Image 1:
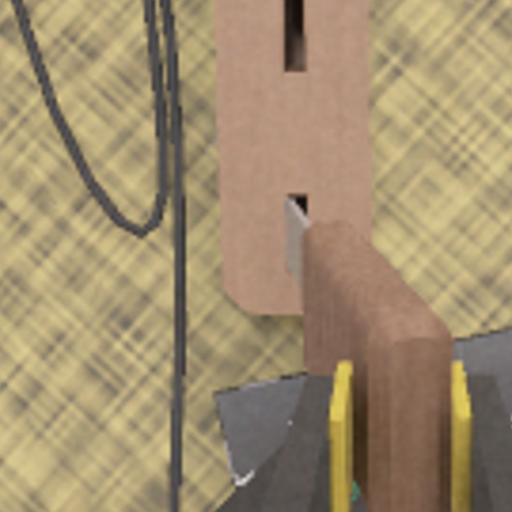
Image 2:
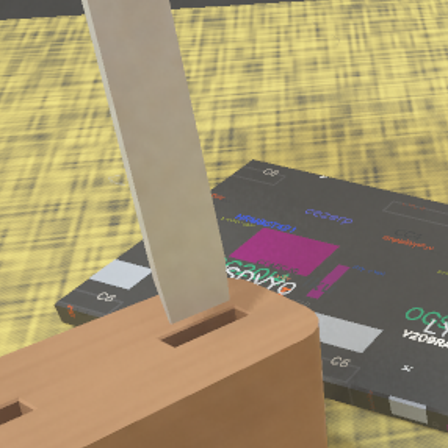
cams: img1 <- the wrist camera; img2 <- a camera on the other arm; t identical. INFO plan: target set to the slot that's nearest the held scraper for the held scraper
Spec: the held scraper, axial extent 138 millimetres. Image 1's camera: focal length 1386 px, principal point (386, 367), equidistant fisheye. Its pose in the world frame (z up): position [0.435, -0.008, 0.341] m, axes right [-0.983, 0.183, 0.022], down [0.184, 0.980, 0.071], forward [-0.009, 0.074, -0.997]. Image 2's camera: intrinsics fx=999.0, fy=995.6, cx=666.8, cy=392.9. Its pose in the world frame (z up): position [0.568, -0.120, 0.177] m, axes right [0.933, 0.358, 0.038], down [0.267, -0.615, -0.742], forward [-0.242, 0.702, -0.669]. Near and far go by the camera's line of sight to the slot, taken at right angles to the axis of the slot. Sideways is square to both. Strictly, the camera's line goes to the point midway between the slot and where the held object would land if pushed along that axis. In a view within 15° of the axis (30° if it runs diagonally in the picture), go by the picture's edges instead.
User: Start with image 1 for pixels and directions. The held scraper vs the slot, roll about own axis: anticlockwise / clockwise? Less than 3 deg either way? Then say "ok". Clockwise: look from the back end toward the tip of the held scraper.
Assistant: ok
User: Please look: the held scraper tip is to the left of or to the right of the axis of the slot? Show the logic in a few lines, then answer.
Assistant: Tip at (287, 228), slot at (298, 234)
Gap along the axis ≈ 4.4 mm
Pushed straight in, it lands at (288, 224)
Its miss has a component of 9.6 px to the left
Scale that way ≈ 4.99 px/mm
Offset = 9.6 / 4.99 = 1.9 mm
Answer: left
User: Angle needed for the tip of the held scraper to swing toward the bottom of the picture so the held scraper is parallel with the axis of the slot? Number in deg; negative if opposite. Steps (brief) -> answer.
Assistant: Tip at (287, 228)
50 mm back along its center line: (315, 273)
If it were straight, that would be at (273, 273)
The difference has a component of 1.3 px toward the bottom of the picture
At about 6.08 px/mm, that's 1.3 / 6.08 = 0.2 mm
Its back end leans asin(0.2 / 50) = 0° that way
Answer: 0
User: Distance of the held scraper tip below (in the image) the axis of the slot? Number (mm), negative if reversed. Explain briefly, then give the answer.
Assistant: Tip at (287, 228), slot at (298, 234)
Gap along the axis ≈ 4.4 mm
Pushed straight in, it lands at (288, 224)
Its miss has a component of 9.9 px toward the top of the picture
Scale that way ≈ 4.93 px/mm
Offset = 9.9 / 4.93 = 2.0 mm
Answer: -2.0
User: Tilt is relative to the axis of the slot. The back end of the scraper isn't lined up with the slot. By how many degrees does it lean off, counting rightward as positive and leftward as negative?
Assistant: +8°
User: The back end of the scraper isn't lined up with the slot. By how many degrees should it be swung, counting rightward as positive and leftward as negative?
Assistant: -8°
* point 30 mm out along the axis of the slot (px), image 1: (291, 259)
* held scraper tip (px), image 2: (200, 311)
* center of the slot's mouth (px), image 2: (205, 325)
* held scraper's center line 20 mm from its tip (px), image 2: (174, 200)
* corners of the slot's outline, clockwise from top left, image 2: (159, 338), (234, 306), (249, 313), (175, 346)
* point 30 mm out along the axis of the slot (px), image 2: (182, 165)
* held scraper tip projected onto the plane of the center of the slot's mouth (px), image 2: (203, 333)
